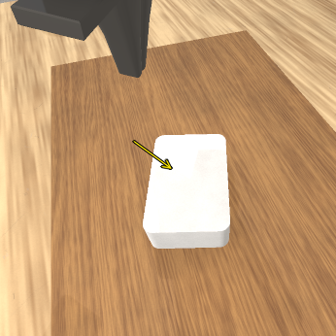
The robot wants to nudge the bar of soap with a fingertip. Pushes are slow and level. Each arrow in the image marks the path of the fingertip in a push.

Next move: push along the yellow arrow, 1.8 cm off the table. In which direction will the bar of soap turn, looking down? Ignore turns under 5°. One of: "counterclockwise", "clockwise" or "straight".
clockwise
